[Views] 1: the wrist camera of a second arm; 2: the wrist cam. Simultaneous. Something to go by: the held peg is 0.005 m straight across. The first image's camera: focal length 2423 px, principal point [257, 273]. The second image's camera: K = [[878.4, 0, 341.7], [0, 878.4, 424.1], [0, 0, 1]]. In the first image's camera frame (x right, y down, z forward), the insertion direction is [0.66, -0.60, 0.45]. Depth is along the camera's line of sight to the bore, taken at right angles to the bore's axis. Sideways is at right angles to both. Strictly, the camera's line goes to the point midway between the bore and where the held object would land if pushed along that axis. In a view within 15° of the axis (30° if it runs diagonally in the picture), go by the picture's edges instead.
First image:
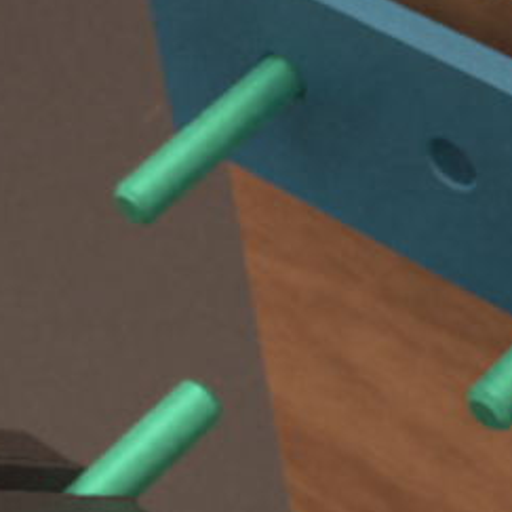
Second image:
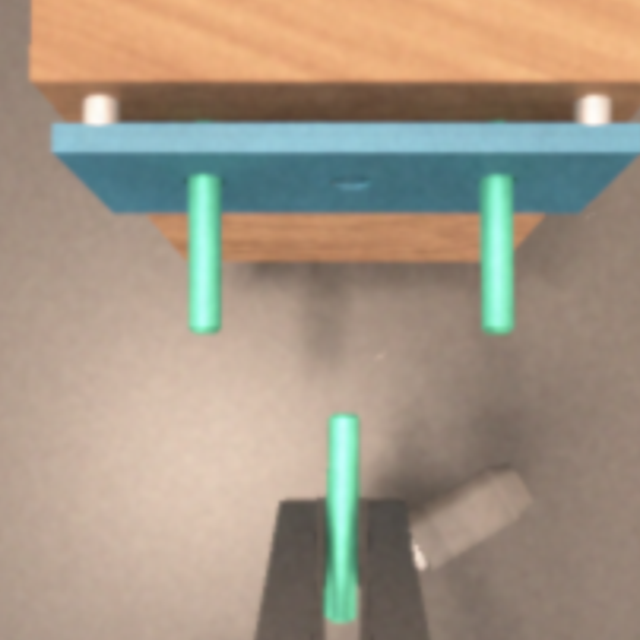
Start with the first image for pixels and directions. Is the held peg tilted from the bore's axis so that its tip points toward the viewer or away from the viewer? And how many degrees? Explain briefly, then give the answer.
If it were straight, the held peg would be seen about 66° from end-on
It's seen about 68° from end-on
Its tail end leans 68 - 66 = 2° away from the viewer, so its tip points toward the viewer
=> 2 deg toward
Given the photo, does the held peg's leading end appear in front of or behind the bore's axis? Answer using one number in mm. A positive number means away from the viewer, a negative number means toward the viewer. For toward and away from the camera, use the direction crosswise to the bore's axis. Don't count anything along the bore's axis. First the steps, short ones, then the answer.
The first image: tip at [206, 396], bore at [449, 164]
The second image: tip at [344, 413], bore at [351, 182]
Let g be the gap along the axis, d the offset away from the first image's camera, and s the offset downward in the first image
s ≈ 0.3 mm
In the first image it looks 31.7 mm out along the axis: 0.85 g + 0.53 d = 31.7
In the second image it looks -1.1 mm across the axis (right is positive): -0.57 d + 0.82 s = -1.1
Solving: g = 35.8 mm, d = 2.4 mm
=> +2.4
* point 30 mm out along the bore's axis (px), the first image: [252, 348]
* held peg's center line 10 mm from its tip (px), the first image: [133, 464]
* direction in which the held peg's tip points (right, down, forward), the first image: [0.67, -0.61, 0.42]
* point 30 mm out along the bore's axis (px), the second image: [351, 375]
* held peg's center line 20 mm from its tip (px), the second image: [341, 541]
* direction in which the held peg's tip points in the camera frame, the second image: [0.02, -1.00, 0.00]
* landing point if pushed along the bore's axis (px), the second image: [344, 186]
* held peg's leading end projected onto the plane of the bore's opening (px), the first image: [442, 174]
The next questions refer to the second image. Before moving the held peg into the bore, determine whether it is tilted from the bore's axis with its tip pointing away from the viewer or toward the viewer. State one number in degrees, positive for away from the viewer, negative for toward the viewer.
-1
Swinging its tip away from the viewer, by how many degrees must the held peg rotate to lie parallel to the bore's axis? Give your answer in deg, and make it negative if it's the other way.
+1
